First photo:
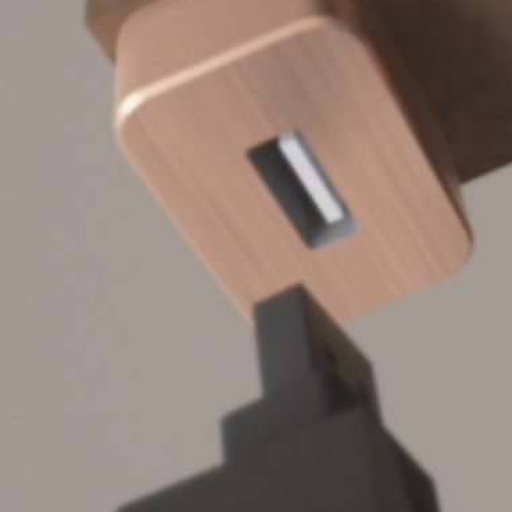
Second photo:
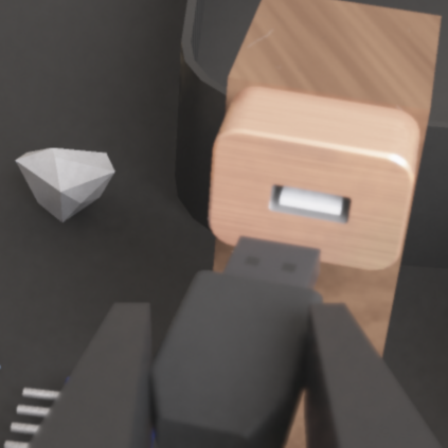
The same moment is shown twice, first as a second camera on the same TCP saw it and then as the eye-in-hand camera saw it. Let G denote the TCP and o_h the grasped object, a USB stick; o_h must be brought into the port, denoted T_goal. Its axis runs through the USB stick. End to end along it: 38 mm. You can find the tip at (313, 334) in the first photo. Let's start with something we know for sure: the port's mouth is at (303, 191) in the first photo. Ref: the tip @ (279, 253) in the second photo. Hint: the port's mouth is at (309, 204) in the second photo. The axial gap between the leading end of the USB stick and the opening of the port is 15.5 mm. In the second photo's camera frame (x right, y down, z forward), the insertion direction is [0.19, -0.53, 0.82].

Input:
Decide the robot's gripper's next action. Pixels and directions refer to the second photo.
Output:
Swing the USB stick's tail end 4.1° right, pivoting on its tip. Roll it 4.0° clockwise, as seen from its tail end. Shift the USB stick 2 mm right and 1 mm to the far side. Then push it straight in.
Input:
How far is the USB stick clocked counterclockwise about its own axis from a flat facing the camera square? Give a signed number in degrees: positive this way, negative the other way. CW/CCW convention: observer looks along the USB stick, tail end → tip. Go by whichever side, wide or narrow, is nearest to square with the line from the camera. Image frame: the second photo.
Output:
16.1
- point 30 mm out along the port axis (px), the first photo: (336, 441)
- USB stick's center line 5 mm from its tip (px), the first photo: (320, 380)
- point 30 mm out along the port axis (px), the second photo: (277, 330)
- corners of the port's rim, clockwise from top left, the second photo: (271, 183), (352, 197), (348, 224), (268, 210)
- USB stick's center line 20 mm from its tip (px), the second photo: (243, 343)
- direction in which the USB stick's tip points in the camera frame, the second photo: [0.26, -0.52, 0.81]
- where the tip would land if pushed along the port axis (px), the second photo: (296, 193)
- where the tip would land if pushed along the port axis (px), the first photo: (299, 216)
